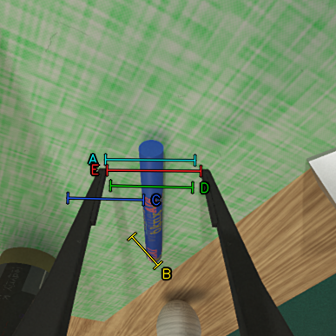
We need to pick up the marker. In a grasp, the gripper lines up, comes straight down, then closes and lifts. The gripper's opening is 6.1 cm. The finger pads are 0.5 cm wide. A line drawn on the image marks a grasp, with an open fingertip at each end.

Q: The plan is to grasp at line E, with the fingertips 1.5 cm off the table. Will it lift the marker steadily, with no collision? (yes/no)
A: no
